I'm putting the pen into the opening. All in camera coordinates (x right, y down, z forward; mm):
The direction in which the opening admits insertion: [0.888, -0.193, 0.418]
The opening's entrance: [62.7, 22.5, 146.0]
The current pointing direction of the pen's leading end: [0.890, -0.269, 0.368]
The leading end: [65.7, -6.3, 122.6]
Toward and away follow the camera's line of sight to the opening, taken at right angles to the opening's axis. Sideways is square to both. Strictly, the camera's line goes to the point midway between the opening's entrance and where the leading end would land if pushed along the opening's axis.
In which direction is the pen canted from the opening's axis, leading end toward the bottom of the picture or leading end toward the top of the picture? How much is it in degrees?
Up, 3.5°
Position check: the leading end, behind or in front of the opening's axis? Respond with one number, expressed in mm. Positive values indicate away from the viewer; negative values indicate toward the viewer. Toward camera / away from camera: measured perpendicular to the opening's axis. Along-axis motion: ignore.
-30.4
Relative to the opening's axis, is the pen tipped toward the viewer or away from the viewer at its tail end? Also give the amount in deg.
Away, 3.9°
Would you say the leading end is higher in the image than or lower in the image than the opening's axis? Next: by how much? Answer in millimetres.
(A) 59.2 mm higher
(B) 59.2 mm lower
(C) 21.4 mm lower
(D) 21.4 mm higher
D
